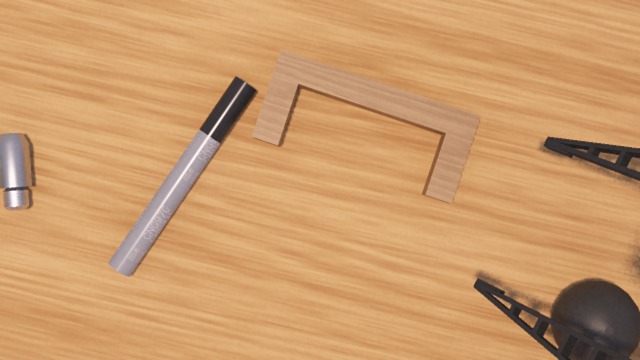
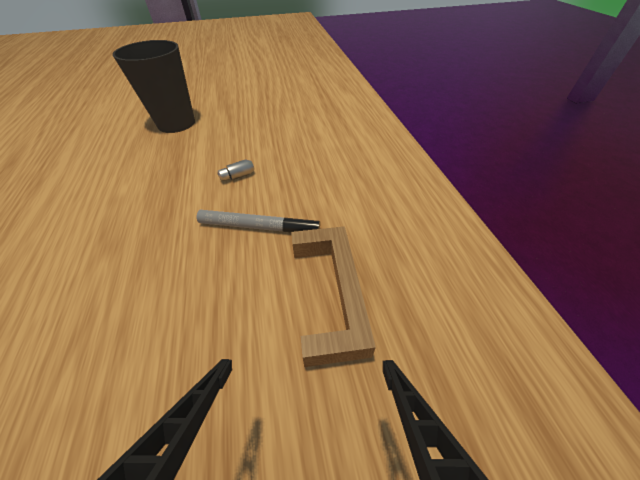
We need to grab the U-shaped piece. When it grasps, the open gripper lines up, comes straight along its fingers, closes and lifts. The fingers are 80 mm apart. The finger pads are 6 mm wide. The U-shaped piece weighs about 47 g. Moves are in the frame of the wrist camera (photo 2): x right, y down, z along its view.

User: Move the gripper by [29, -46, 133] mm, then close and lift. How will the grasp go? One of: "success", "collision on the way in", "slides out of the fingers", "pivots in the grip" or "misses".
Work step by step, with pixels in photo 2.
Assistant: Open fingertips: [301, 261] and [382, 261]
Their height above the table: 12 mm
Way in: clear.
The fingers overlap it by 20 mm from their tips.
Width at the pads: 18 mm
Once gripped, the pads press on it head-on.
Weight: about 47 g
Center of mass: [336, 286]
The pads can hold that.
Answer: success
